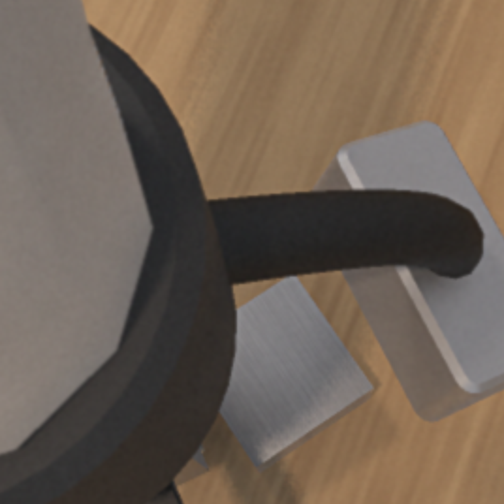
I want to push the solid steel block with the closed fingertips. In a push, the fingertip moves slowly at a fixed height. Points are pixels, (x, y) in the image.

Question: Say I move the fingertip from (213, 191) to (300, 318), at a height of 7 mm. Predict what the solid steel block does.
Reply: It slides, and turns clockwise by about 25° (seen from above).
